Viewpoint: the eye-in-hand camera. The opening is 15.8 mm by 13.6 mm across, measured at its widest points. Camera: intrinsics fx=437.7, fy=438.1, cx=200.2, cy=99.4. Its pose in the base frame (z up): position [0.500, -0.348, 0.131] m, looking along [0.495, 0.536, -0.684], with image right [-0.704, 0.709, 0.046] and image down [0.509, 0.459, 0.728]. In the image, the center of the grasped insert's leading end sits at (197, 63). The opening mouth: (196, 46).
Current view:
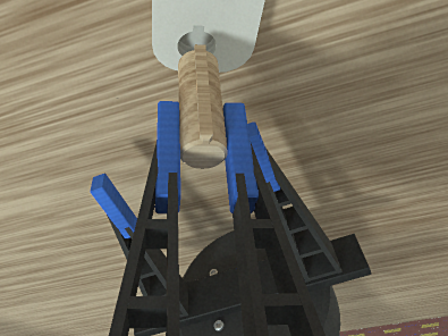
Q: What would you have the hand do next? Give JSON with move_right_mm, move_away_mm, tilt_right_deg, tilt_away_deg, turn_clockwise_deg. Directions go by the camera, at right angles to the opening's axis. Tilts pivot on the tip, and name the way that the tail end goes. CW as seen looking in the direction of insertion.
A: {"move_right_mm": 0.0, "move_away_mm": 0.0, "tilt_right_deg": 0, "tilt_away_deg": 0, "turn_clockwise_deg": 0}
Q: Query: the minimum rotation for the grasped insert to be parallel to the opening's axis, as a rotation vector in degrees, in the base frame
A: [0, 0, 0]
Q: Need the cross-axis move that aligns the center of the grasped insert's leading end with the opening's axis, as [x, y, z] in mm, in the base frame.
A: [0.0, 0.0, 0.0]
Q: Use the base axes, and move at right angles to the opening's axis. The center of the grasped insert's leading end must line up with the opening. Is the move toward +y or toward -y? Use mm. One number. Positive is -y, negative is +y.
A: 0
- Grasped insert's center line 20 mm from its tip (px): (200, 107)
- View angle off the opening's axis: 39.9°
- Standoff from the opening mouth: 9 mm
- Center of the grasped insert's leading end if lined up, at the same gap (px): (197, 63)
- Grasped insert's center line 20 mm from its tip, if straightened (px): (200, 107)
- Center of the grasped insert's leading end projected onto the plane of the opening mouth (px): (196, 46)
